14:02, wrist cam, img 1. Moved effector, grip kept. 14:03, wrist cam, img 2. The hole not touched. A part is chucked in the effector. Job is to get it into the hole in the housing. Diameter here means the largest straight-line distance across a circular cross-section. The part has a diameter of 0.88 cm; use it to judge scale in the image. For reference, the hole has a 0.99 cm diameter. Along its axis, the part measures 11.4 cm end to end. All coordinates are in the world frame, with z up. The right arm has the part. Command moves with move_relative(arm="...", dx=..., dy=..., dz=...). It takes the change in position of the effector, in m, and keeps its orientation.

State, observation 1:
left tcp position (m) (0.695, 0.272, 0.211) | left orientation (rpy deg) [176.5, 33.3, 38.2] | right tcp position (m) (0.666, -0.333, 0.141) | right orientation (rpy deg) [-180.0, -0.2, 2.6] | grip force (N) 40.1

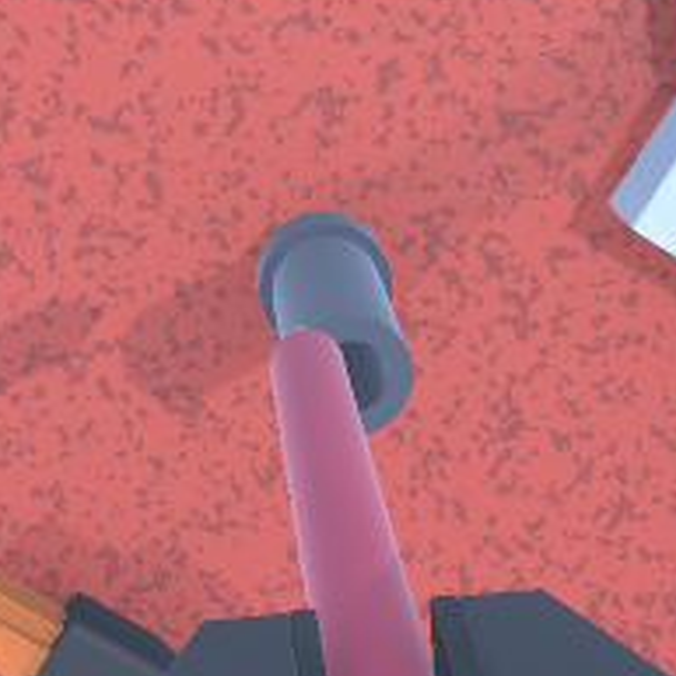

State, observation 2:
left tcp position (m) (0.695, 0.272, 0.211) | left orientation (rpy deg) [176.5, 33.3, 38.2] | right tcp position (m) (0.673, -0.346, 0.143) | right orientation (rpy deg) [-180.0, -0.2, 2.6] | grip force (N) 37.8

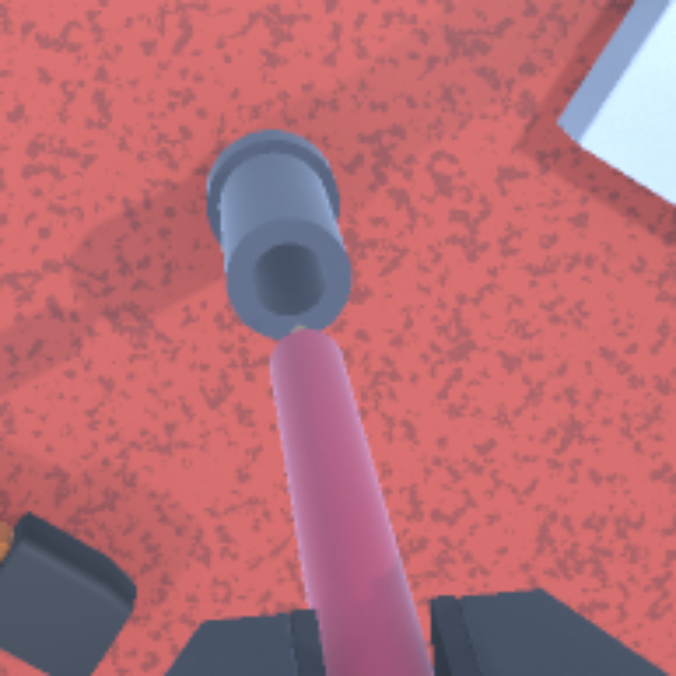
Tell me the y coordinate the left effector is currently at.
0.272

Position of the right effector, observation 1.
(0.666, -0.333, 0.141)
